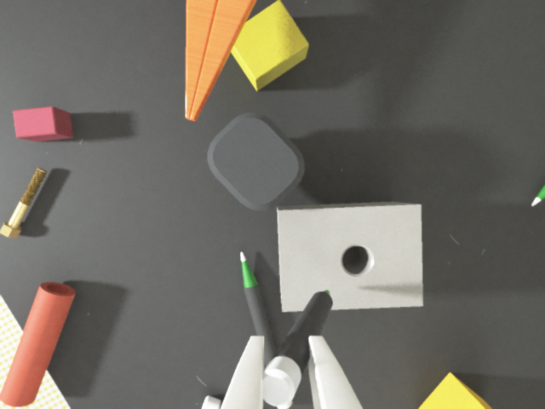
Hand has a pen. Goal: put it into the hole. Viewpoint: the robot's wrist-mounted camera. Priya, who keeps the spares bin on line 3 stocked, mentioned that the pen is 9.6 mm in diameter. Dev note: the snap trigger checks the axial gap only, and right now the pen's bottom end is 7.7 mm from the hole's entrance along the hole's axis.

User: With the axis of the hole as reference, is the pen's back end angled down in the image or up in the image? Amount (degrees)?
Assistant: Down, 1 deg
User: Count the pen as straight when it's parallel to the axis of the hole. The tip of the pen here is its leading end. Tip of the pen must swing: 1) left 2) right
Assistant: 1
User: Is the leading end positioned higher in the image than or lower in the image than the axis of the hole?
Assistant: Lower
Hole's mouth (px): [357, 260]
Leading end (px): [328, 290]
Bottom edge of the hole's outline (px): [357, 274]
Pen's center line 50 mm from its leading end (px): [309, 324]
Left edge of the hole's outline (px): [342, 260]
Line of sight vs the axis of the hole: 15 deg
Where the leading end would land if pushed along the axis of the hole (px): [326, 286]
